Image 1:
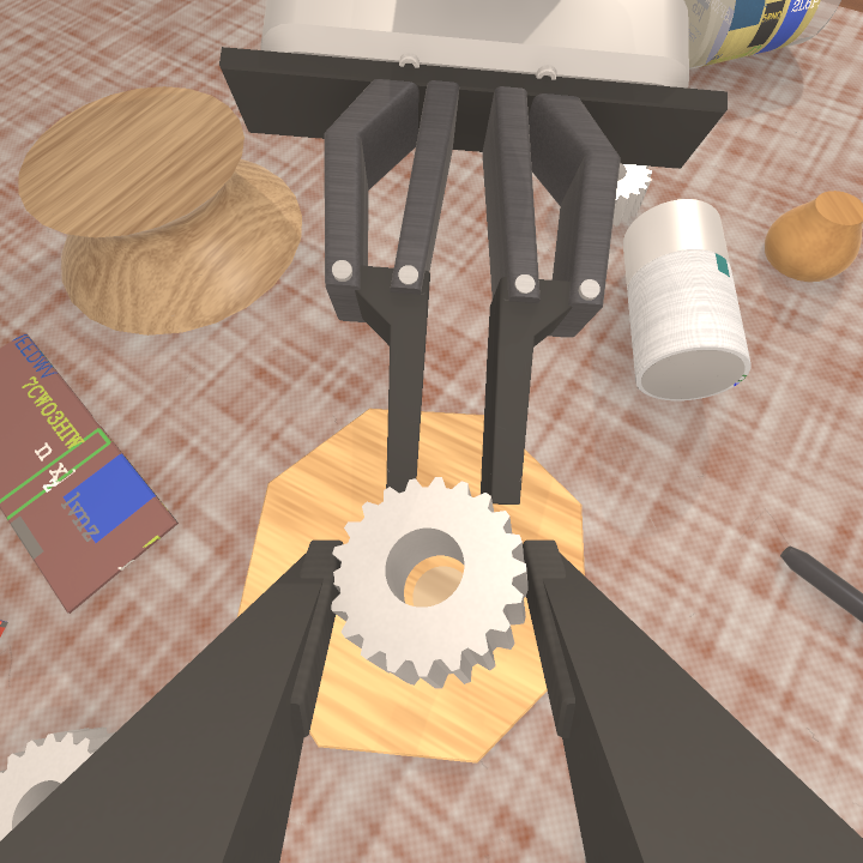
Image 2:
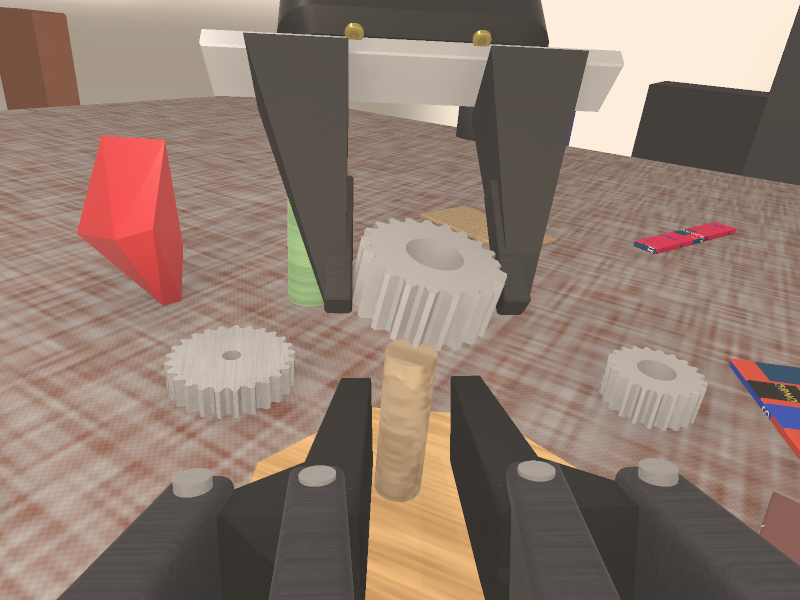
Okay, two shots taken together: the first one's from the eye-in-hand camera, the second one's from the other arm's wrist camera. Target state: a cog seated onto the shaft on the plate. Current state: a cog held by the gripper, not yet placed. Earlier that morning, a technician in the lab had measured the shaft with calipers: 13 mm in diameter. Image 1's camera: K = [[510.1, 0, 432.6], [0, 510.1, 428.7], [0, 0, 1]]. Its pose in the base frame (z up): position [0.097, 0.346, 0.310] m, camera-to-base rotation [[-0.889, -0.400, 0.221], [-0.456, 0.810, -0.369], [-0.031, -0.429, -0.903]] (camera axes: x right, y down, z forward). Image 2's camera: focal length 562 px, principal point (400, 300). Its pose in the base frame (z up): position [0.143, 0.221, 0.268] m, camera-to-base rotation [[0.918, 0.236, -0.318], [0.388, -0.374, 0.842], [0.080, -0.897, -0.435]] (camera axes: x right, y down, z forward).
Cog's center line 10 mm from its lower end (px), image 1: (428, 573)
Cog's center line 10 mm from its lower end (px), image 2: (430, 269)
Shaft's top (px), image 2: (411, 352)
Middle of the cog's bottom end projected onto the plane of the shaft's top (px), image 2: (414, 351)
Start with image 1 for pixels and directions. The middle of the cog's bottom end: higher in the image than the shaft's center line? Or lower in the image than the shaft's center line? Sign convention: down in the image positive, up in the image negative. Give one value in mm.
0.3
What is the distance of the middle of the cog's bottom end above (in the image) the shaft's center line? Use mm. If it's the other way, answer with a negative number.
-0.3
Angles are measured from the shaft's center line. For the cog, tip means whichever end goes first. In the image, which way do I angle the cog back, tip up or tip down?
Tip up
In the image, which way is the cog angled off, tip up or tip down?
Tip down
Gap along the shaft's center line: 13.0 mm
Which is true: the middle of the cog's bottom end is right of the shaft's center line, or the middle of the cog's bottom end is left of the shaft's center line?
Left
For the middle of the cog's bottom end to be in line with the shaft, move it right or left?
Right
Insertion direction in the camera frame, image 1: [0.03, 0.43, 0.90]
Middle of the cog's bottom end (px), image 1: (438, 590)
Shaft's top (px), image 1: (443, 597)
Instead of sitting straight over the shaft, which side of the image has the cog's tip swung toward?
Right
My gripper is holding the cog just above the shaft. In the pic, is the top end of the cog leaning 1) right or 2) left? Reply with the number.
2
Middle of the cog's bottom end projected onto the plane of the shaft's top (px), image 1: (439, 598)
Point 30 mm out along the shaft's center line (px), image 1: (440, 572)
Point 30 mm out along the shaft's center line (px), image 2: (423, 236)
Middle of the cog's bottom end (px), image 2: (419, 304)
